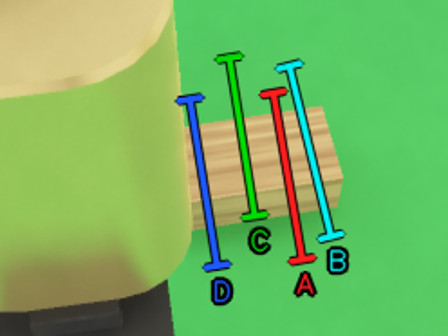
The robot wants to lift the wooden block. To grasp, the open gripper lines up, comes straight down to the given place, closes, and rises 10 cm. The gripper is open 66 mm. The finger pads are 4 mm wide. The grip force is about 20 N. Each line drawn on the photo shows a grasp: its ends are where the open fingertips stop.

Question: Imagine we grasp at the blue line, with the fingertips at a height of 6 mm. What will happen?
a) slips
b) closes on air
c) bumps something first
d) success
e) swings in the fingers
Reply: d
